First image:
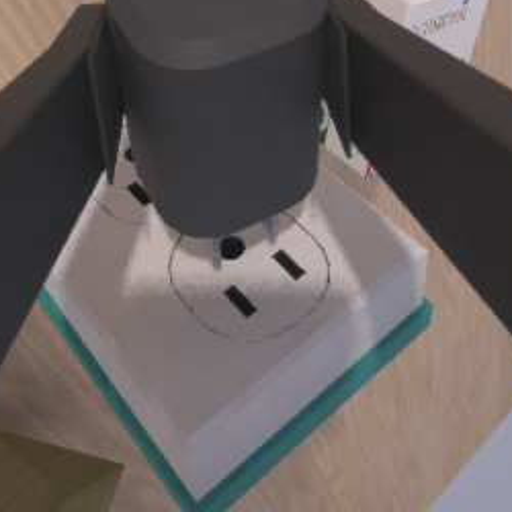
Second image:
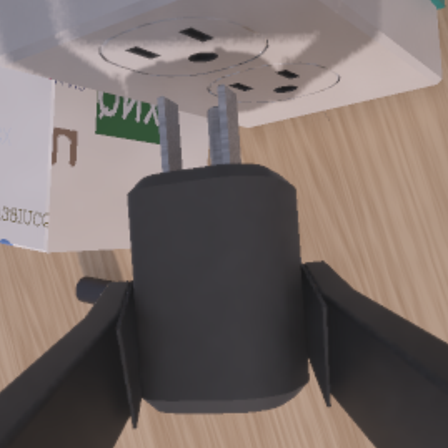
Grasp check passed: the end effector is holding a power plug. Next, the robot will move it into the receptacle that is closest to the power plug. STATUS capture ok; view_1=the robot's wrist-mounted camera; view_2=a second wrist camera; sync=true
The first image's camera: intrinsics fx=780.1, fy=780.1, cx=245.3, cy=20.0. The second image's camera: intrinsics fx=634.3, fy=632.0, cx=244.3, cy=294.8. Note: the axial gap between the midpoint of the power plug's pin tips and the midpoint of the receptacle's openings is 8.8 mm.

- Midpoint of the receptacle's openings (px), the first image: (248, 265)
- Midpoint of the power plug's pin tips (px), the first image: (228, 221)
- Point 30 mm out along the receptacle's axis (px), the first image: (239, 165)
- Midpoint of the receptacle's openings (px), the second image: (185, 50)
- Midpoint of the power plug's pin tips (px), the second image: (207, 101)
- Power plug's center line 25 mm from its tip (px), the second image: (215, 223)
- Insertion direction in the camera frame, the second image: [-0.10, -0.99, -0.05]
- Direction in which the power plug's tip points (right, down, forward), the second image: [-0.07, -1.00, 0.00]
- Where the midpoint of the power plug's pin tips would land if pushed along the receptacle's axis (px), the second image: (202, 57)
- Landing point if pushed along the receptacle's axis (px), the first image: (231, 247)
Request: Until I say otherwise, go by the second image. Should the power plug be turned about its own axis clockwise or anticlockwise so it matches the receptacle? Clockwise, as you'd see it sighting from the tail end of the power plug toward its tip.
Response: Anticlockwise
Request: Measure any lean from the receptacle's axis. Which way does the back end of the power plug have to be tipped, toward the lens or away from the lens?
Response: Away from the lens
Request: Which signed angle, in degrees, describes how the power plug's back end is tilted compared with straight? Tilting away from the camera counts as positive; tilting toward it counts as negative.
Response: -3°
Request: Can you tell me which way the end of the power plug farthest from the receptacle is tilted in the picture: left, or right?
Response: Left
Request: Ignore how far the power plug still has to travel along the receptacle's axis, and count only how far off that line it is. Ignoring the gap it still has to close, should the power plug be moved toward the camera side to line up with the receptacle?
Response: Yes
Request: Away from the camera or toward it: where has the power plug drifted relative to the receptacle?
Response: Away from it
